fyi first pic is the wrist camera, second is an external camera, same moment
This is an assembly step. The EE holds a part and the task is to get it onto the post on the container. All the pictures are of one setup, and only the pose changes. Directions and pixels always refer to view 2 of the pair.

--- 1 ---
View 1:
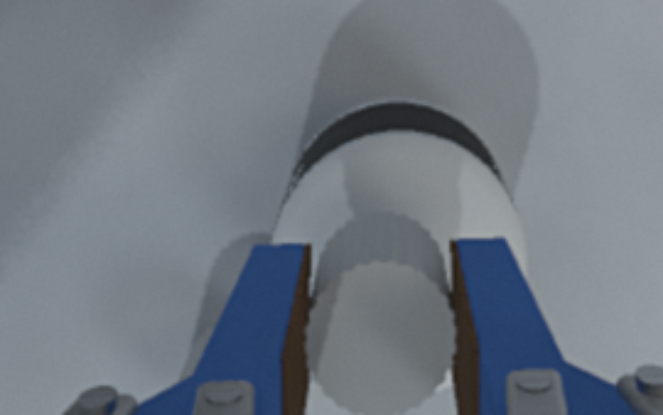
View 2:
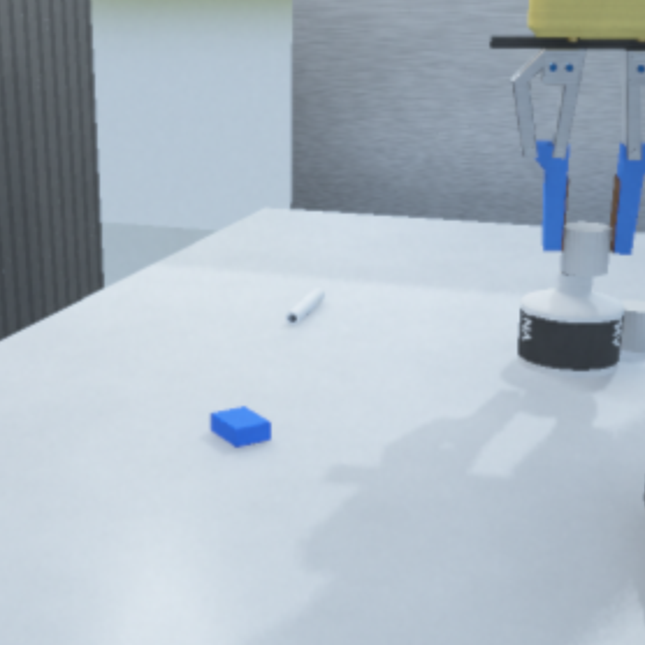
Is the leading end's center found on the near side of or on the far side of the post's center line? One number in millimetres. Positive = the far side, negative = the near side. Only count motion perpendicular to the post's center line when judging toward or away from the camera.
-6.0
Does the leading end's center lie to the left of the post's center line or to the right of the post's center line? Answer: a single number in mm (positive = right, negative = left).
4.4
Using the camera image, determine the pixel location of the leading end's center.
(583, 271)
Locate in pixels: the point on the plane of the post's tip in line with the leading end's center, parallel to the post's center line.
(583, 274)
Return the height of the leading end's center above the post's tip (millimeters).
2.1 mm

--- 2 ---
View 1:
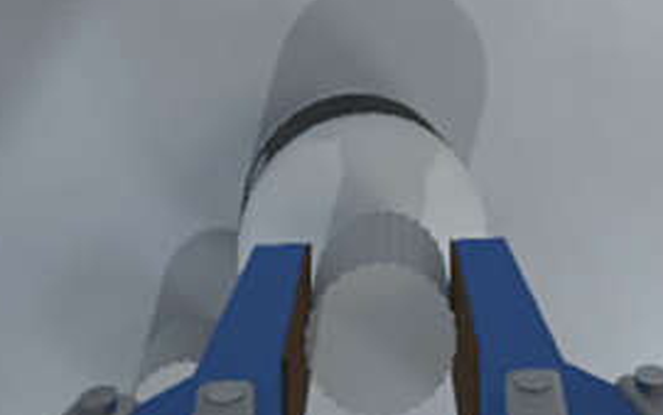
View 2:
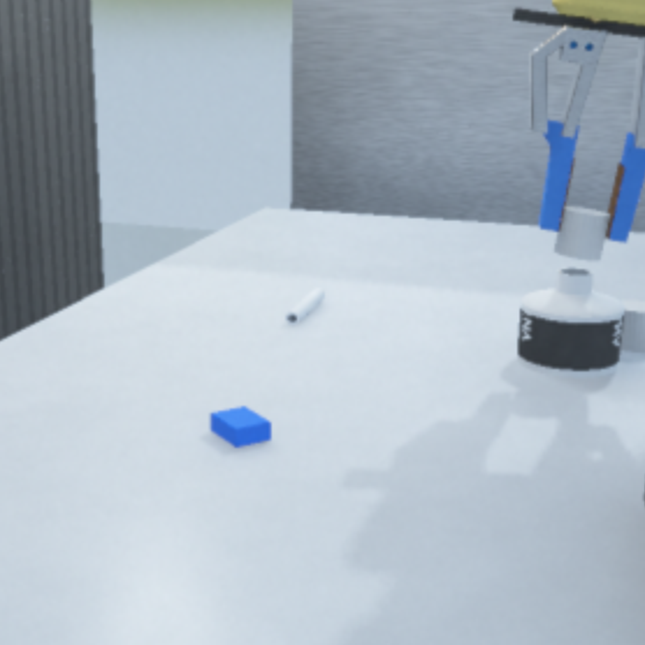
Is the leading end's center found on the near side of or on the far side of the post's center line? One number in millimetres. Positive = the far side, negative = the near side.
-3.0
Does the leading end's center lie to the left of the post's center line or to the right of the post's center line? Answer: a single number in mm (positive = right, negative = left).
0.1
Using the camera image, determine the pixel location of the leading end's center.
(576, 255)
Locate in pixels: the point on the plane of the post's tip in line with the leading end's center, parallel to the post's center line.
(575, 272)
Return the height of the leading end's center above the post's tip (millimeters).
9.9 mm

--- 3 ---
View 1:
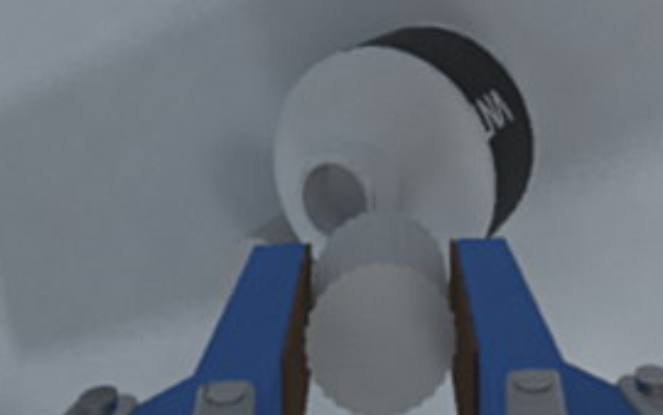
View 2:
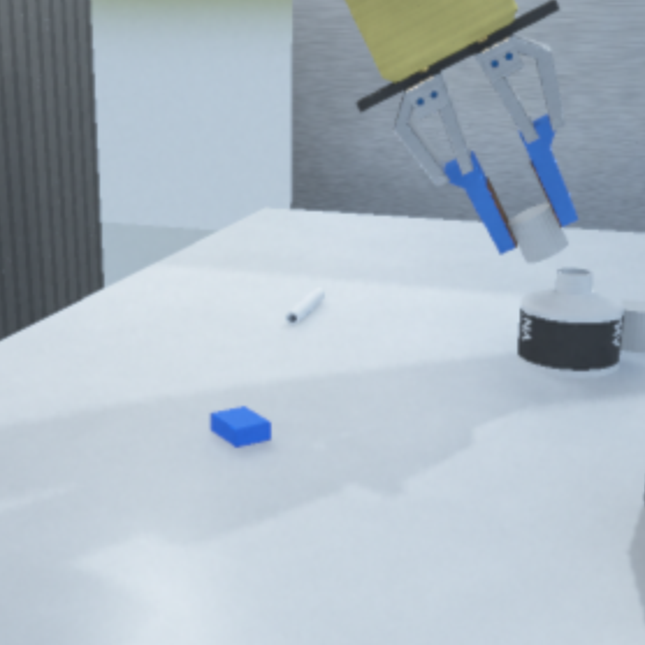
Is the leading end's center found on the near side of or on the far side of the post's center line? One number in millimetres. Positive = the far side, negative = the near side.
8.3
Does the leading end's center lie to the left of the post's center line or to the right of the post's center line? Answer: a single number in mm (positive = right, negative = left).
-16.0
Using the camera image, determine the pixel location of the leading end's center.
(547, 252)
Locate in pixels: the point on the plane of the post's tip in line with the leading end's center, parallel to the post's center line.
(546, 266)
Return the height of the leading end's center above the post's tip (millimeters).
8.2 mm

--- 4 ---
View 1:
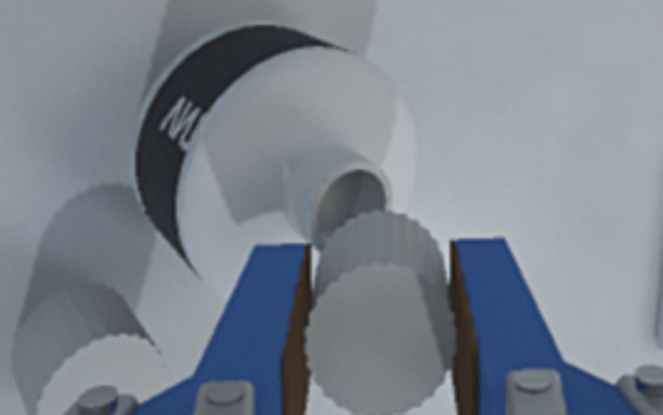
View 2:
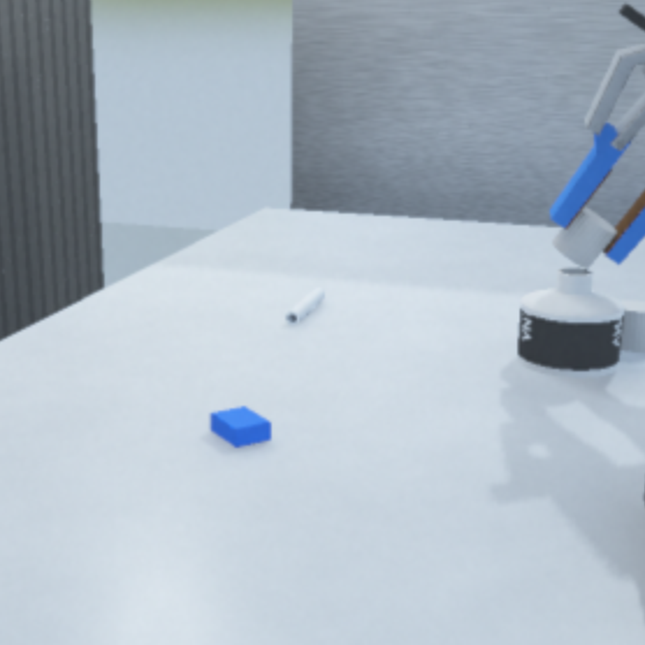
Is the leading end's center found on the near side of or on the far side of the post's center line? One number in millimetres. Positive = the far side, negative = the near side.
10.9
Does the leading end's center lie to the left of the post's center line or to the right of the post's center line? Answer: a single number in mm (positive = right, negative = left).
-3.4
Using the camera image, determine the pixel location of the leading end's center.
(570, 254)
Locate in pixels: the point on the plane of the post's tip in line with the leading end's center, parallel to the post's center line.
(569, 266)
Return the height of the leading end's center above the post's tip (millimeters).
7.0 mm

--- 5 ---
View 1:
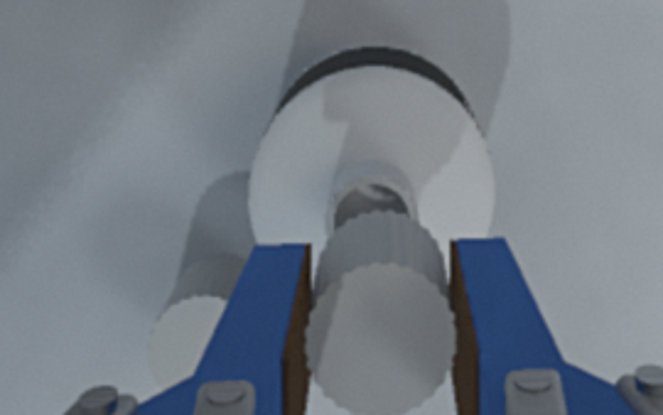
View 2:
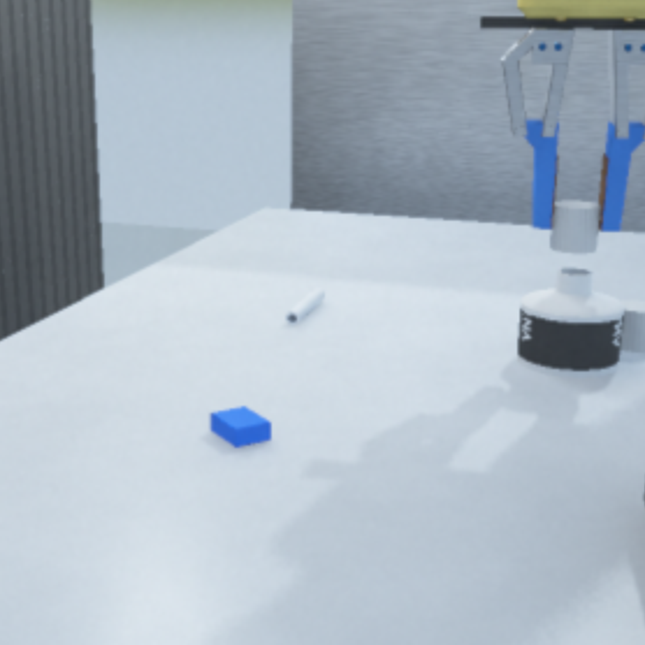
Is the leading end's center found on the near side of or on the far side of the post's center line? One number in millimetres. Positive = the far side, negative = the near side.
5.8
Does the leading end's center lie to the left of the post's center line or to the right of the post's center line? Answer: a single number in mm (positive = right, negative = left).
-2.3
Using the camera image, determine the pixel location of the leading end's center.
(572, 248)
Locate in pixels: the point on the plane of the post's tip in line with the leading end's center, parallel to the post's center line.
(571, 269)
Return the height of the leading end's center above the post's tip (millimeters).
11.6 mm

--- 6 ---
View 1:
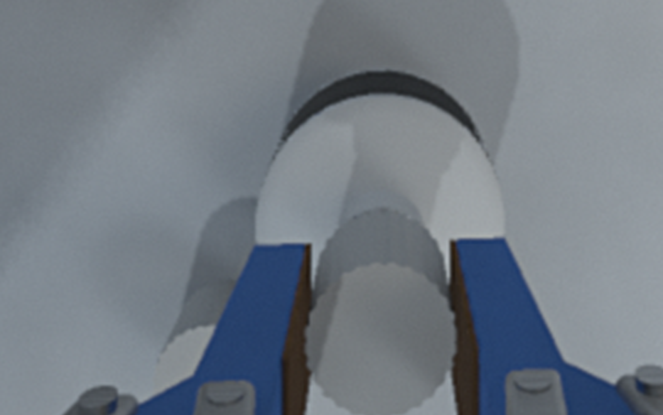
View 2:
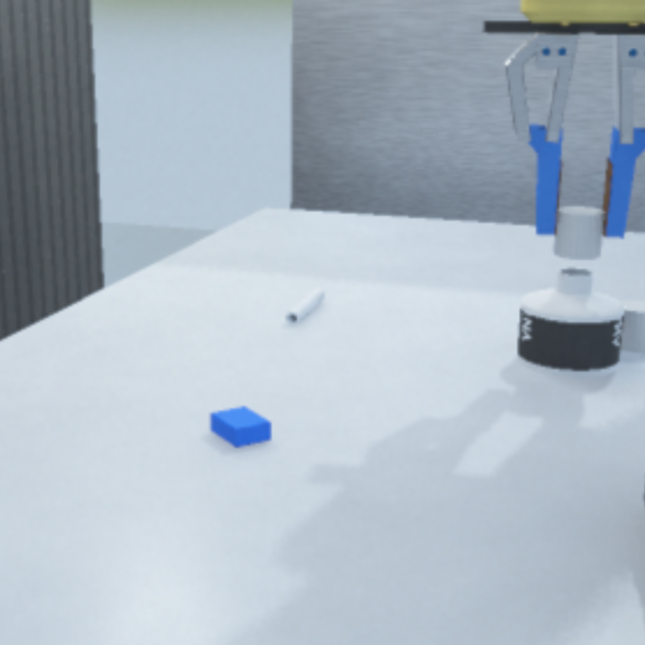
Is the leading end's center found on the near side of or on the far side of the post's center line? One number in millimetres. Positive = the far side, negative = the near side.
0.0
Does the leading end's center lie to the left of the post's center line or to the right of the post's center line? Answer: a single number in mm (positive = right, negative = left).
0.0
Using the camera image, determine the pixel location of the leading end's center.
(576, 254)
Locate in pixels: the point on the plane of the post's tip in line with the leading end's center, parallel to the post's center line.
(575, 271)
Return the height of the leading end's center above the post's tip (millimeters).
9.5 mm
